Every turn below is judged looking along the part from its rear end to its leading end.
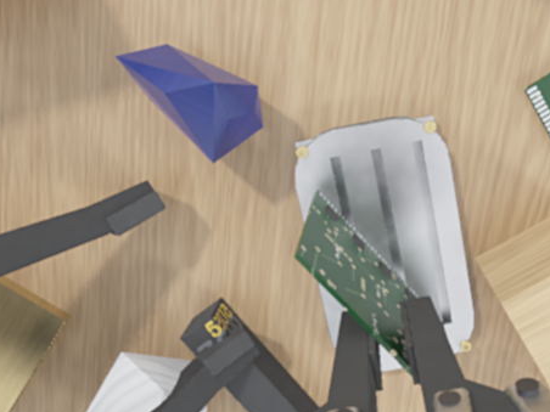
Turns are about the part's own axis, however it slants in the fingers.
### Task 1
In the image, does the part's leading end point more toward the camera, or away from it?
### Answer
Away

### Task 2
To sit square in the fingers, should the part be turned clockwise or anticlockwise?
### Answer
Clockwise
